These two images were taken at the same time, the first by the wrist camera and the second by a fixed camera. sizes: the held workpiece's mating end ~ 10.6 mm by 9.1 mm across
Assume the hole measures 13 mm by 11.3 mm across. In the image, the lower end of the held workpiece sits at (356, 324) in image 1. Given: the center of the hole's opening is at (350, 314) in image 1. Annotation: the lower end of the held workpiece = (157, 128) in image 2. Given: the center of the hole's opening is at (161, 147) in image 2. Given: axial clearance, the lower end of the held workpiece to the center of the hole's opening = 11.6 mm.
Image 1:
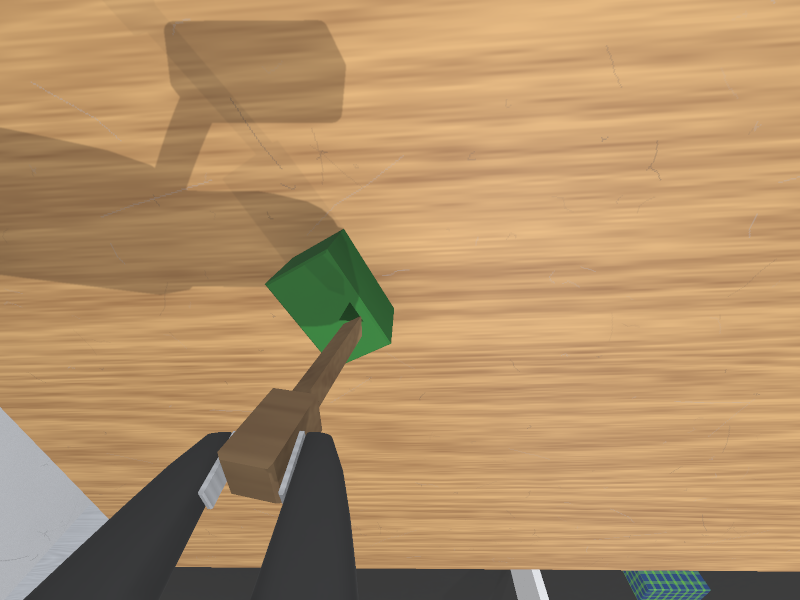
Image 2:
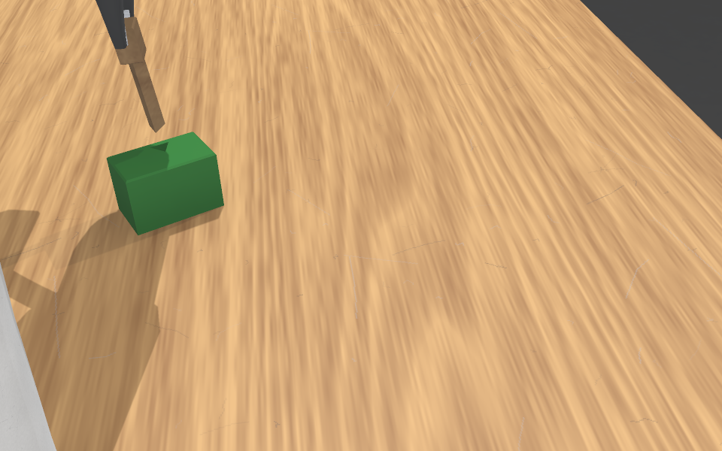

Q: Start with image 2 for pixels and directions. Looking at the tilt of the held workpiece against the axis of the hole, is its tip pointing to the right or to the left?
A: Right
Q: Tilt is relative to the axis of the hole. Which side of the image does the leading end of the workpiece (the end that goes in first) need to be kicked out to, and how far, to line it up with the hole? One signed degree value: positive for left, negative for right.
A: 6°
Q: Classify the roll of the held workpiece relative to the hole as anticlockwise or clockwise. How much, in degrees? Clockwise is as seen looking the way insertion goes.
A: Clockwise, 29°
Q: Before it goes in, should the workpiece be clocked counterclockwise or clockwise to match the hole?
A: counterclockwise
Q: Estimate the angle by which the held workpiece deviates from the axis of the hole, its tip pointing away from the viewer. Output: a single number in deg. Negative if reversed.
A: 8
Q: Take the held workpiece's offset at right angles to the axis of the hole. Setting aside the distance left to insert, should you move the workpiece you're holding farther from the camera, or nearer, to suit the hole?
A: Nearer
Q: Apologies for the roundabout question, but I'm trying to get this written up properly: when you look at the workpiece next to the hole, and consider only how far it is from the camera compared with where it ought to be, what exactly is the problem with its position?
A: It's too far from the camera
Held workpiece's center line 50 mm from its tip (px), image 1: (305, 398)
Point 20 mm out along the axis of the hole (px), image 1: (342, 337)
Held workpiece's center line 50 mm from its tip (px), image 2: (135, 63)
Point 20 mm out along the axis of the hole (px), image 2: (155, 119)
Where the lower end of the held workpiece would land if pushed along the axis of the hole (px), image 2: (160, 143)
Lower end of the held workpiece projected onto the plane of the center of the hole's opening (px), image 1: (359, 312)
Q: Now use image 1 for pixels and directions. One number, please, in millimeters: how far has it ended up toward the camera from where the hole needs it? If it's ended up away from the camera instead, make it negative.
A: +3 mm
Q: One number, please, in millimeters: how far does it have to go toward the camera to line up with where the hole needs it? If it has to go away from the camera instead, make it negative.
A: -3 mm
